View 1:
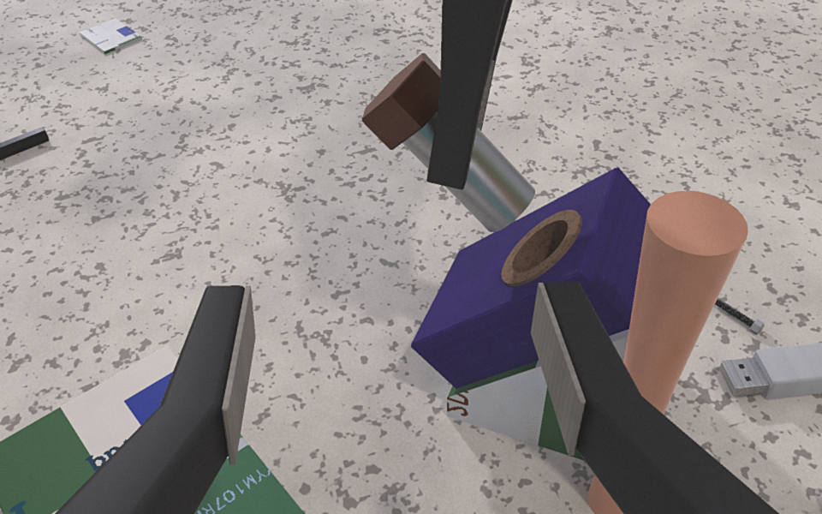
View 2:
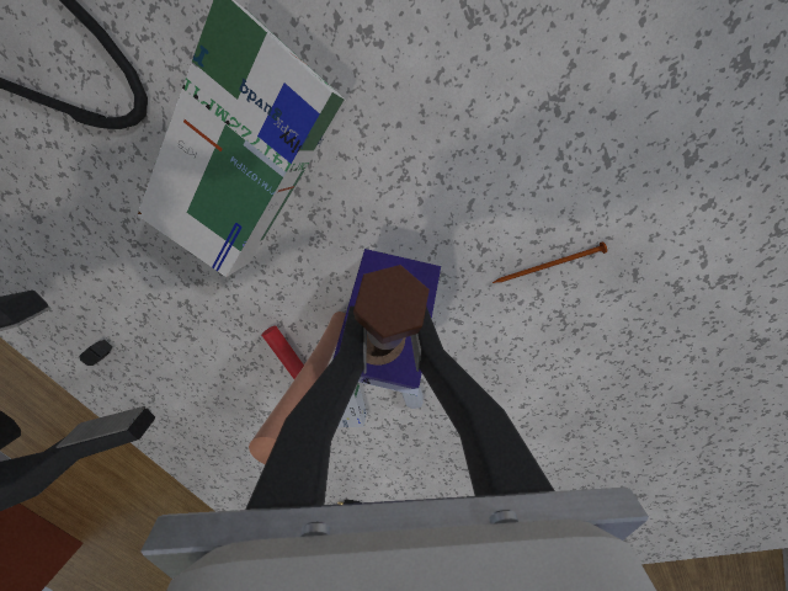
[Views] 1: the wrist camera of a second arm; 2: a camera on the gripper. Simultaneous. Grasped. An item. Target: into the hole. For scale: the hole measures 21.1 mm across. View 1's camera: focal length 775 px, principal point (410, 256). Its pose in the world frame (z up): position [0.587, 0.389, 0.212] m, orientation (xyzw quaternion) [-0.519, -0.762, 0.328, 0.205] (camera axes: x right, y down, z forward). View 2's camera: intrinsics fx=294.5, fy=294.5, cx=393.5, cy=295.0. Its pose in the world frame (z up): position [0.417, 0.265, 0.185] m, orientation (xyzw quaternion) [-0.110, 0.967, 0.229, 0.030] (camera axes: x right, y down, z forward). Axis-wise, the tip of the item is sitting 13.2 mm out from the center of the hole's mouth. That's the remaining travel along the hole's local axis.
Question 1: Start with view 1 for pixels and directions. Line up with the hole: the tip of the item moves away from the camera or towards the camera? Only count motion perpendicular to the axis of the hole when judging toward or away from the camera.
towards

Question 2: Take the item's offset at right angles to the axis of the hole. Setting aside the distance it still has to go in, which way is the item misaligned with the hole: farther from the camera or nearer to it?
Farther

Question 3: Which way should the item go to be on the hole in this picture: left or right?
left
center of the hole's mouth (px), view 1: (539, 246)
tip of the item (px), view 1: (511, 209)
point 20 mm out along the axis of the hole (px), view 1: (494, 199)
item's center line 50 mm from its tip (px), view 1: (392, 85)
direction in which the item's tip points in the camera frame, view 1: [0.69, 0.67, 0.28]
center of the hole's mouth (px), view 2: (378, 337)
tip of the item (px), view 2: (386, 331)
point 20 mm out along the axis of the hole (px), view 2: (379, 328)
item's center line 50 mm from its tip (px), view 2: (392, 299)
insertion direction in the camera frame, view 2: [-0.07, 0.33, 0.94]
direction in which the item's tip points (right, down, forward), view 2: [-0.07, 0.33, 0.94]
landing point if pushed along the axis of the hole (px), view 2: (384, 336)
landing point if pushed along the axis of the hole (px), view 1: (540, 239)
